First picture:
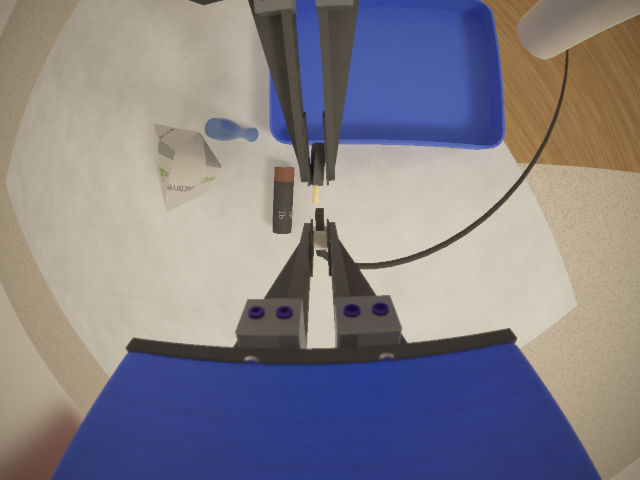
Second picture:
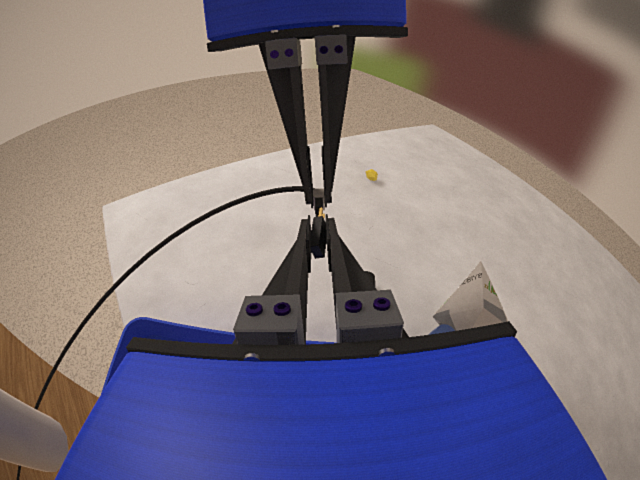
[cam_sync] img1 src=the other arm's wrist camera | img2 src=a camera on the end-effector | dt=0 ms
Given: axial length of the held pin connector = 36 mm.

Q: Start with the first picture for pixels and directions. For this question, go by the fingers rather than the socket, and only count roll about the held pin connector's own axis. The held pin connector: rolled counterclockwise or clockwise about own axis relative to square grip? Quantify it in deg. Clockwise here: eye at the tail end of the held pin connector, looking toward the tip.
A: Unclear from this view: probably between 2° counterclockwise and 31° counterclockwise. A closer look or another angle would help.

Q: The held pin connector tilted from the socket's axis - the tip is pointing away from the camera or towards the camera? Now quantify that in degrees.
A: Towards, 9°

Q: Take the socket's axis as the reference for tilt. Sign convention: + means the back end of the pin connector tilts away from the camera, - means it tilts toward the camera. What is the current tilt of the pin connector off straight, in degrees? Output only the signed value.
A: +9

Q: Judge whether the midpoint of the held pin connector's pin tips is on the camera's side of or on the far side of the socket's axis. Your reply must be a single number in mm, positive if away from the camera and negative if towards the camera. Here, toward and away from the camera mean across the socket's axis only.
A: -4.0

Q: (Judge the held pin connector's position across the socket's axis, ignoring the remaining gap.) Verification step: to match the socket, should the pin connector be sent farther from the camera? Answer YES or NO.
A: YES

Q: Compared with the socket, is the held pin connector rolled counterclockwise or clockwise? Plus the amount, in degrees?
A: Hard to tell from this view: probably between 12° counterclockwise and 41° counterclockwise. A closer look or another angle would help.

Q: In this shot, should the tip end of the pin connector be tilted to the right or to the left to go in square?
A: It should be tilted to the right.

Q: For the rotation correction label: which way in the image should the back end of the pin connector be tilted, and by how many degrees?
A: Left, 6°
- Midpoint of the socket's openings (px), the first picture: [319, 210]
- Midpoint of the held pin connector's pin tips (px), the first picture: [314, 203]
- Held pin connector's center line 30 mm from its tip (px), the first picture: [318, 152]
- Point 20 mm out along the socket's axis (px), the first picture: [318, 177]
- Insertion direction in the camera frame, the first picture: [0.03, 0.93, 0.36]
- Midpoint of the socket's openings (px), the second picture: [318, 212]
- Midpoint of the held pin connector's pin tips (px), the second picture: [322, 211]
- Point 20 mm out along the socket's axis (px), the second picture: [318, 229]
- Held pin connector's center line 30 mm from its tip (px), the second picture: [317, 245]
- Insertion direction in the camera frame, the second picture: [0.01, -0.62, 0.79]
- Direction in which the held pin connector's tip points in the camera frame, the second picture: [0.10, -0.73, 0.68]
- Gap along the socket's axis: 5.5 mm
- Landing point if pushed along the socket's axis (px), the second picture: [322, 207]
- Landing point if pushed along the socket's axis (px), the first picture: [314, 212]
